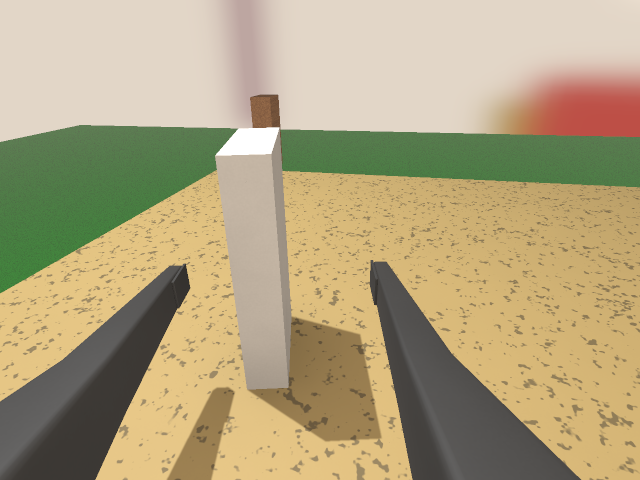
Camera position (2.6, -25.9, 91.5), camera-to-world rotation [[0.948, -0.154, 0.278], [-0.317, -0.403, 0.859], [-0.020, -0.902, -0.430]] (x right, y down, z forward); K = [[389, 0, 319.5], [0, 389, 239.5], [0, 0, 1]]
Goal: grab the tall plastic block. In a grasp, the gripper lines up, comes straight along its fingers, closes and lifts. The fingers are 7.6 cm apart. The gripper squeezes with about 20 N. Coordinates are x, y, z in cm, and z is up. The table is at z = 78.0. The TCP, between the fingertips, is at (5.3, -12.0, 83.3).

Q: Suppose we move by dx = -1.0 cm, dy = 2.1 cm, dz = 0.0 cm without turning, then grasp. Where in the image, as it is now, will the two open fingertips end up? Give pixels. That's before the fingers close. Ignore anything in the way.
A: (163, 257) and (329, 254)

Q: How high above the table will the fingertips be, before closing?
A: 5.3 cm

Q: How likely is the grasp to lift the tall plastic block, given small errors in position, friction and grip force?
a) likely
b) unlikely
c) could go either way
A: a

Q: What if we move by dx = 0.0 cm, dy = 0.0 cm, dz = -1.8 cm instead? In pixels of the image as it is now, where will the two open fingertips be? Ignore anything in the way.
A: (195, 310) and (368, 307)

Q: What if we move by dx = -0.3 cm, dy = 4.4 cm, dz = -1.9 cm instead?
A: (186, 268) and (329, 265)

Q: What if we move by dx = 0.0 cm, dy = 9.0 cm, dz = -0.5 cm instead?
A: (185, 212) and (307, 209)

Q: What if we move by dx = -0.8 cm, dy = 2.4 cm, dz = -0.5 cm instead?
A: (171, 263) and (332, 260)

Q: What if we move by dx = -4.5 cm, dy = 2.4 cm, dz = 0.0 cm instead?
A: (79, 267) and (252, 264)

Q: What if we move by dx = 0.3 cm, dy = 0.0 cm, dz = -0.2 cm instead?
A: (195, 279) and (375, 275)

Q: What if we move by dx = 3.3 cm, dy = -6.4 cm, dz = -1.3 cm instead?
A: (310, 389) and (551, 385)

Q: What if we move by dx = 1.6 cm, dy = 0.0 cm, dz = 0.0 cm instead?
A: (228, 268) and (405, 265)
